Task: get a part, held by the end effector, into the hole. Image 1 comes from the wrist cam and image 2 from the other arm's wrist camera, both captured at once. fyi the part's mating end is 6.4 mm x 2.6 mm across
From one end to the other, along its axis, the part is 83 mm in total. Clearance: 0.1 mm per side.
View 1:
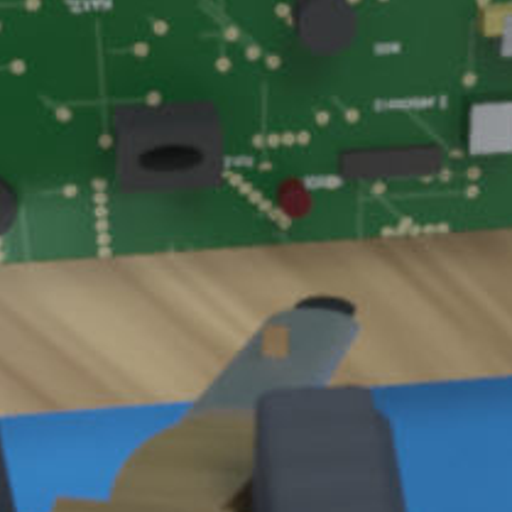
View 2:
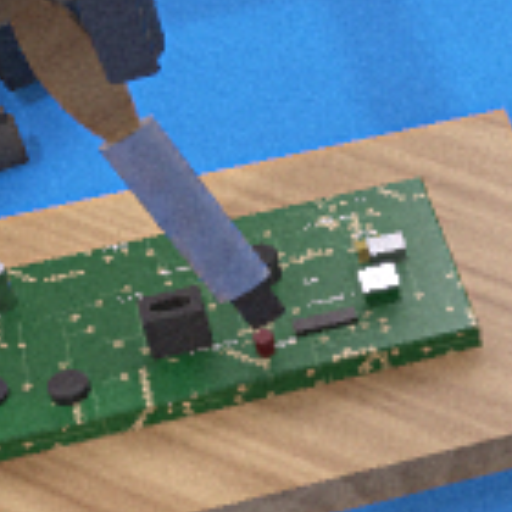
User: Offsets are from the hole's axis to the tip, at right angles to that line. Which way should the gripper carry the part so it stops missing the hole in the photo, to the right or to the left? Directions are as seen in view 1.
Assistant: It should carry it to the left.
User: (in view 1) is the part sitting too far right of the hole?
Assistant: yes
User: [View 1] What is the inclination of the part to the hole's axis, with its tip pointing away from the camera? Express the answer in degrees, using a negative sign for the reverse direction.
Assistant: +16
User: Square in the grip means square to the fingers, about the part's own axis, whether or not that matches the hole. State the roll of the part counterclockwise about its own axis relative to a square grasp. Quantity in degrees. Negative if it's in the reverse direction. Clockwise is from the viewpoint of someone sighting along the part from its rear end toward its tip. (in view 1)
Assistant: -2
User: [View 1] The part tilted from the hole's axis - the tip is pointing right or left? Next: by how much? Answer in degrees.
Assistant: 17 degrees right
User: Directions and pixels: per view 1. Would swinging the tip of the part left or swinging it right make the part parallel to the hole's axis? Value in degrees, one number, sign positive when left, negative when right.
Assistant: +17
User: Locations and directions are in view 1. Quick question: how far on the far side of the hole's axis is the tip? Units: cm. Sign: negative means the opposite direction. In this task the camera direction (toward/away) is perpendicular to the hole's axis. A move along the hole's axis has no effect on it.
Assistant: +1.86
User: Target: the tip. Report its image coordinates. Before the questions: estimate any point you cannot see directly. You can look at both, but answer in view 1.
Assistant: (326, 307)
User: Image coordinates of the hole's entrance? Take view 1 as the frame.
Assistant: (171, 159)
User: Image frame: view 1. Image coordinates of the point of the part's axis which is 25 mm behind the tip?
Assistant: (271, 380)
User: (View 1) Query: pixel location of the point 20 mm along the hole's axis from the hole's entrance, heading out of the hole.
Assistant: (189, 235)
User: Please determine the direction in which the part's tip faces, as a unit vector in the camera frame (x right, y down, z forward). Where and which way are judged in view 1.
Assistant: [0.25, -0.32, 0.91]
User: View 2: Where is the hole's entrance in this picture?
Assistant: (170, 303)
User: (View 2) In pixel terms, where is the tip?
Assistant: (269, 319)
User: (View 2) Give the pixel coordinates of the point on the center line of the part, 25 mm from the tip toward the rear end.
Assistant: (177, 199)
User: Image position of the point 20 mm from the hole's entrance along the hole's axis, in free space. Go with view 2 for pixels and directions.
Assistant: (140, 207)
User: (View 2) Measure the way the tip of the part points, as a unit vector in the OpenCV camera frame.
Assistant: [0.43, 0.63, 0.65]
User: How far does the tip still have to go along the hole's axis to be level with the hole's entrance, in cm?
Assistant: 0.49 cm
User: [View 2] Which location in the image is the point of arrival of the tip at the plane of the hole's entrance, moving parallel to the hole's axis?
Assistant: (275, 342)
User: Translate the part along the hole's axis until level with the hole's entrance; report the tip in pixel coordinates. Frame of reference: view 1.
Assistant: (318, 287)
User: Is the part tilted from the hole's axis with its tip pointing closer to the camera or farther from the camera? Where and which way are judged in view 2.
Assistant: closer
